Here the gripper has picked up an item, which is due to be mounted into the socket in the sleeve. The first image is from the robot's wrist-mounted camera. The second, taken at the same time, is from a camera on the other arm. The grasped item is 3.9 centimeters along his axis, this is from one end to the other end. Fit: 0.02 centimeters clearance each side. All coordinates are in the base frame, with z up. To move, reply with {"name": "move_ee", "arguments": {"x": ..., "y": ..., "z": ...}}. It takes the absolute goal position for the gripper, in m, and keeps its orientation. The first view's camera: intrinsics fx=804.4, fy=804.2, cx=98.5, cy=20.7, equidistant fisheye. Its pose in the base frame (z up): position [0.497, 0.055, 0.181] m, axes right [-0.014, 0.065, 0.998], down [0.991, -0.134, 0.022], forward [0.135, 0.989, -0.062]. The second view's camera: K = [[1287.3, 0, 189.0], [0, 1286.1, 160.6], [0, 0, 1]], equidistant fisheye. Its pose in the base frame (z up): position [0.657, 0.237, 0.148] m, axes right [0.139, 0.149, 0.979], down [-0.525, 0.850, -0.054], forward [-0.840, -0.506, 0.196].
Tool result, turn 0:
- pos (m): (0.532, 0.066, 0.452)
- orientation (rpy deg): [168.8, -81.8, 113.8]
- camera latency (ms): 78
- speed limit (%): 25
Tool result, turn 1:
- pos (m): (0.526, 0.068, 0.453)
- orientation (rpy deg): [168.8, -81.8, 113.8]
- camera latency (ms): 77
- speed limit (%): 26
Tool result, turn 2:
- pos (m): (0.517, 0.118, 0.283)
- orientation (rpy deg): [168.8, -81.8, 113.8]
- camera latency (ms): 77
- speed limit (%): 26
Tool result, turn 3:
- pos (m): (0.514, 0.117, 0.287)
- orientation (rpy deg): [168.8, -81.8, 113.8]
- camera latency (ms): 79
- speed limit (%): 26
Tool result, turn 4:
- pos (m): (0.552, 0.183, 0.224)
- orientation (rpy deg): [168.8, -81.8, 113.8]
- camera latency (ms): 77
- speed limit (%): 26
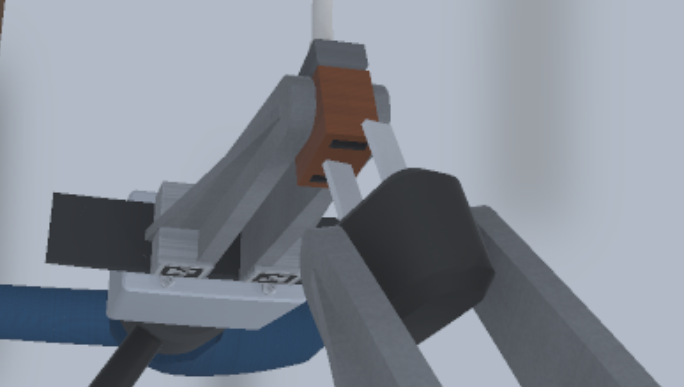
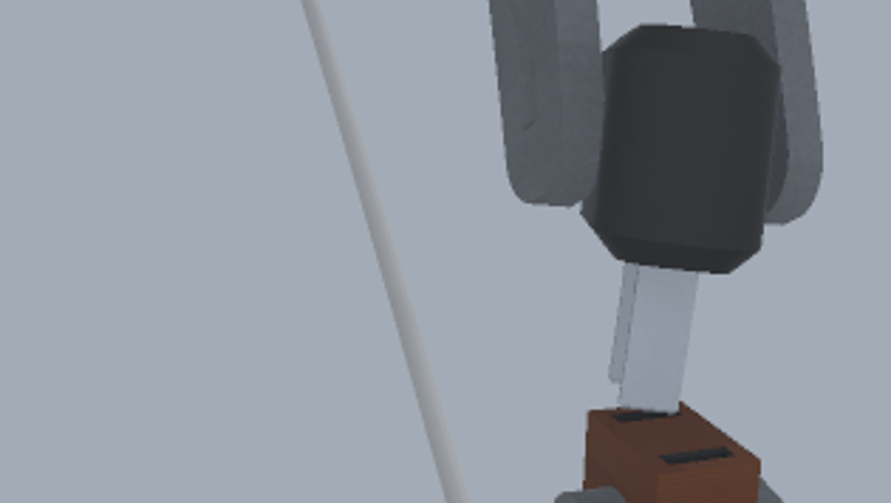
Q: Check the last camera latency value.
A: 77 ms
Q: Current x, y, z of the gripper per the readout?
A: (0.552, 0.183, 0.224)
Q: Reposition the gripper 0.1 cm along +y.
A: {"name": "move_ee", "arguments": {"x": 0.552, "y": 0.184, "z": 0.224}}
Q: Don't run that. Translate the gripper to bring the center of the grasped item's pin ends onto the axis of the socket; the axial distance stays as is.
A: {"name": "move_ee", "arguments": {"x": 0.559, "y": 0.189, "z": 0.223}}
